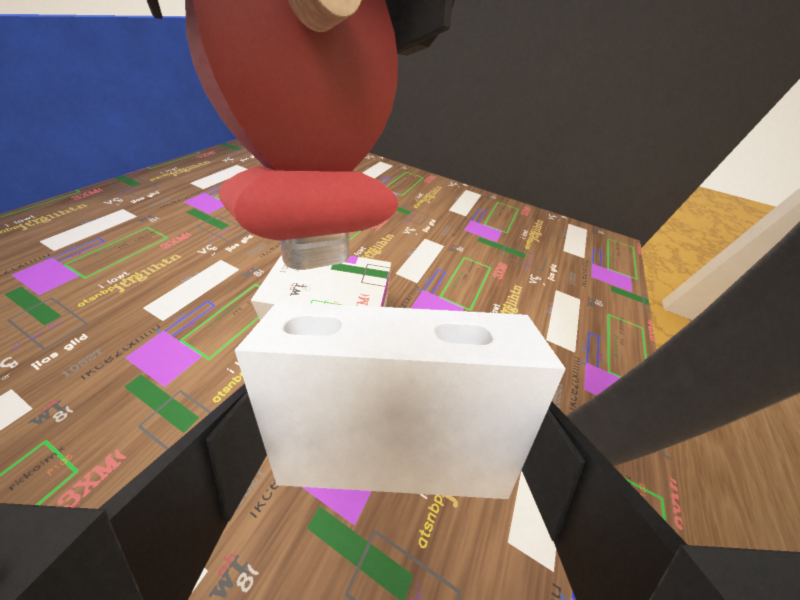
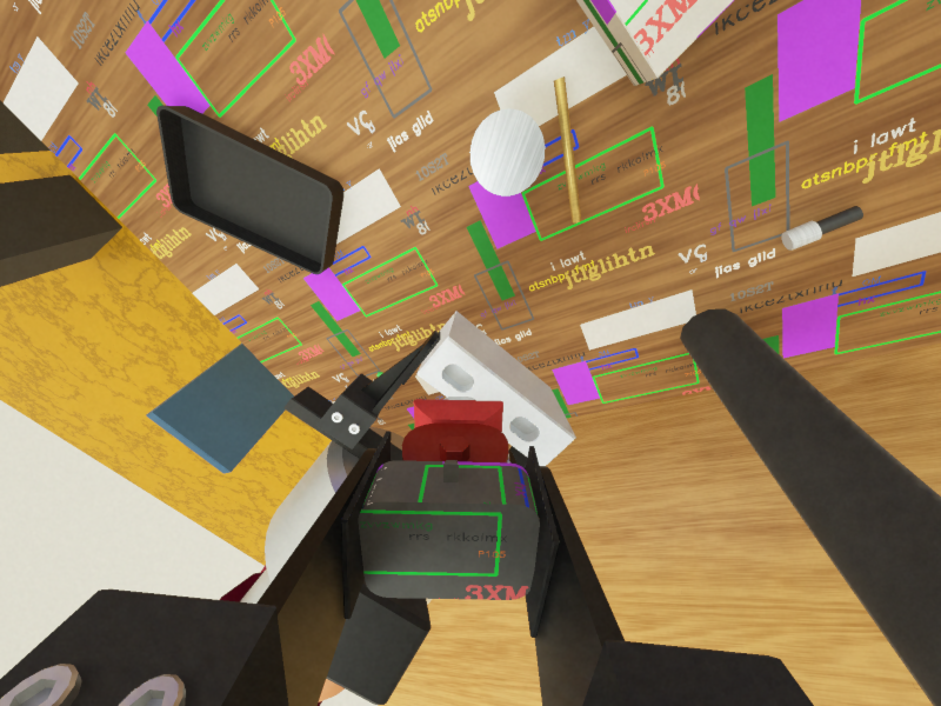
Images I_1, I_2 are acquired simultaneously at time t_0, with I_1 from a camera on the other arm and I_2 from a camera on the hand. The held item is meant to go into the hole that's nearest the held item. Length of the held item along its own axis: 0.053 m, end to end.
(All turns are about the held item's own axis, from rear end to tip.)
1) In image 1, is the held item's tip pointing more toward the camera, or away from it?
Away
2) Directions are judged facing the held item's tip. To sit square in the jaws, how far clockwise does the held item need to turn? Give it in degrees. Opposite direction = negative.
-4
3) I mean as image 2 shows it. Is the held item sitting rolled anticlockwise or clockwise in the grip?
Anticlockwise
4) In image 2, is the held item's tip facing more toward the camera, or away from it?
Away
